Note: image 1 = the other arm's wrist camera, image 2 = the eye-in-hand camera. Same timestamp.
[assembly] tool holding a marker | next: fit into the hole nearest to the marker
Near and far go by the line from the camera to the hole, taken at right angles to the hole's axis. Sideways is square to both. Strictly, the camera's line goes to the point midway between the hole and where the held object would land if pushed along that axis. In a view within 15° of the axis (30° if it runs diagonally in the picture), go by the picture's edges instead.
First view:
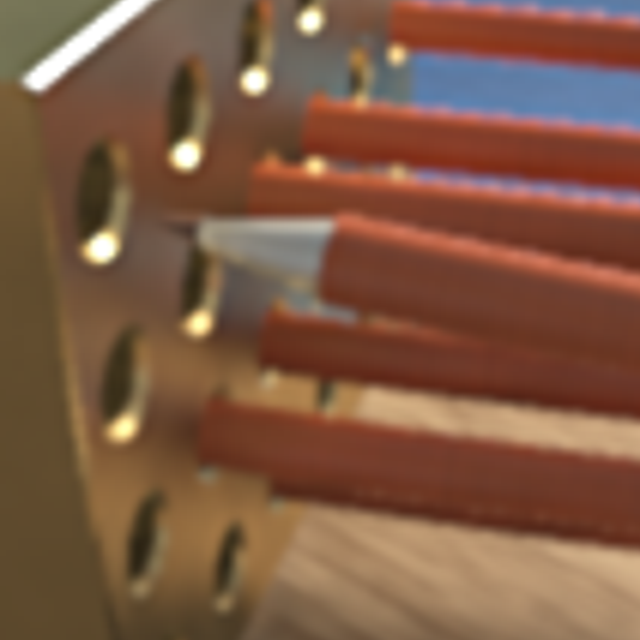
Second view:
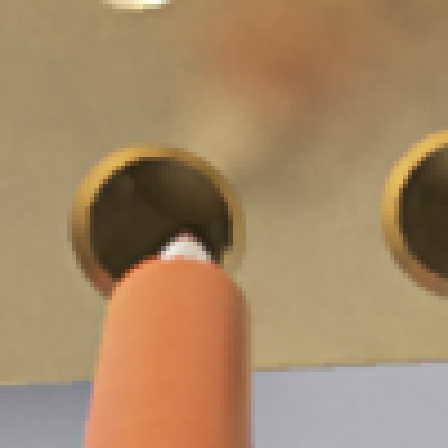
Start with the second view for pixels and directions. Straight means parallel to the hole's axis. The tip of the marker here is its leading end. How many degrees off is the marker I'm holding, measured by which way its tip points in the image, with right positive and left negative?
-5°

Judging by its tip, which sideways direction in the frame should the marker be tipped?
Right

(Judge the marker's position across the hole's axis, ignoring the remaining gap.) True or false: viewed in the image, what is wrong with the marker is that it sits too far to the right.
True

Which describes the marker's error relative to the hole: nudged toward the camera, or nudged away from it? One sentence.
It's nudged toward the camera.

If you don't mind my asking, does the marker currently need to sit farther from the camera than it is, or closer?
farther

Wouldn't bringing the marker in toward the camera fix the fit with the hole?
No
